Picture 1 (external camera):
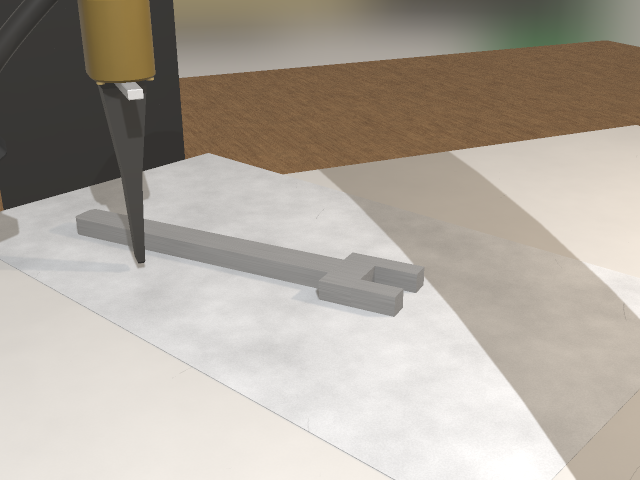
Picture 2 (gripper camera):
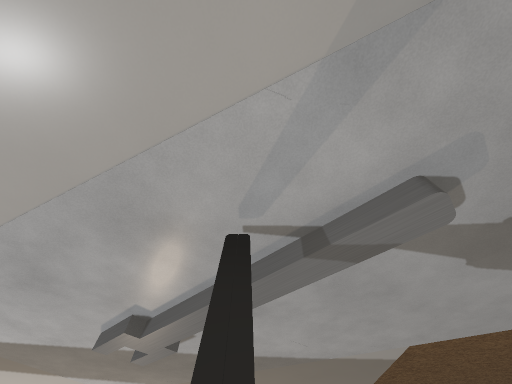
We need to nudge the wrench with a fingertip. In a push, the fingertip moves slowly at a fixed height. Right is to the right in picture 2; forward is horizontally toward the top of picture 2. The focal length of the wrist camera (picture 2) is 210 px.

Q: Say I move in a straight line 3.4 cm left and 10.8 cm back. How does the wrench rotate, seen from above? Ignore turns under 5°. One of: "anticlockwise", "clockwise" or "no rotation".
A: no rotation

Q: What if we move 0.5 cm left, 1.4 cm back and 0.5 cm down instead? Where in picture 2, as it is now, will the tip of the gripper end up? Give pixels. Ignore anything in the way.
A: [230, 248]
